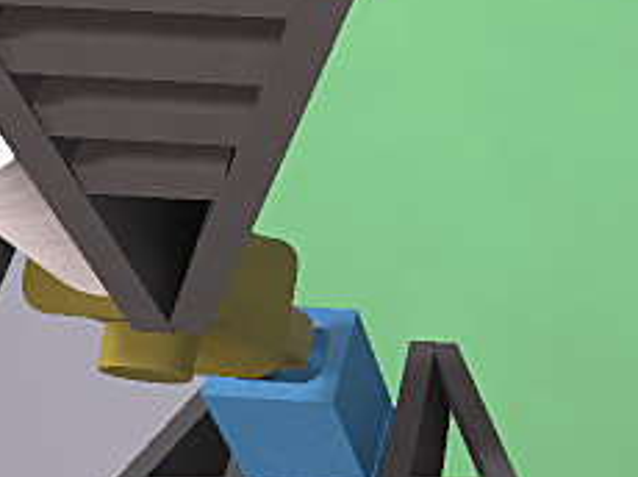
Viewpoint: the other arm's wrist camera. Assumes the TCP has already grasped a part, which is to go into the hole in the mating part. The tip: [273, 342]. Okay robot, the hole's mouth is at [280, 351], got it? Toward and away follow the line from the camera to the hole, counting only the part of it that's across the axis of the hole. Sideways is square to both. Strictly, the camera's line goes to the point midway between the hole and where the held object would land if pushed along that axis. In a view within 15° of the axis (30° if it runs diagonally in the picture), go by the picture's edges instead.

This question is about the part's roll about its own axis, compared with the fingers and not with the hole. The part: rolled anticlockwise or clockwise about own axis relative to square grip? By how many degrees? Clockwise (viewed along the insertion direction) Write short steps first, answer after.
Across its tip, its midline runs from [268, 369] to [277, 315]
Square in the fingers, that would run from [269, 369] to [277, 315]
So it's rolled about 0°
=> 0°
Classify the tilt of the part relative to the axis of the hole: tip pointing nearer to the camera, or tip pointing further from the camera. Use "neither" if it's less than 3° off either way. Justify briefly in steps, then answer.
Tip at [273, 342]
30 mm back along its center line: [97, 222]
If it were straight, that would be at [138, 46]
The difference has a component of 123.8 px nearer to the camera
At about 13.88 px/mm, that's 123.8 / 13.88 = 8.9 mm
Its back end leans asin(8.9 / 30) = 17° that way, so its tip points further from the camera
=> further
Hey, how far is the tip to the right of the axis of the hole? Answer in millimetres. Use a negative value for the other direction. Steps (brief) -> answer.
Tip at [273, 342], hole at [280, 351]
Gap along the axis ≈ 1.5 mm
Pushed straight in, it lands at [278, 353]
Its miss has a component of 2.5 px to the left
Scale that way ≈ 15.46 px/mm
Offset = 2.5 / 15.46 = 0.2 mm
=> -0.2
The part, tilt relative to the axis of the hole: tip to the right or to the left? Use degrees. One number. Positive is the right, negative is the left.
+10
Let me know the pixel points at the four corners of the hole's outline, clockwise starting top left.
[245, 321], [332, 326], [316, 382], [227, 377]
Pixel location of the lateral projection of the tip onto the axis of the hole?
[275, 339]
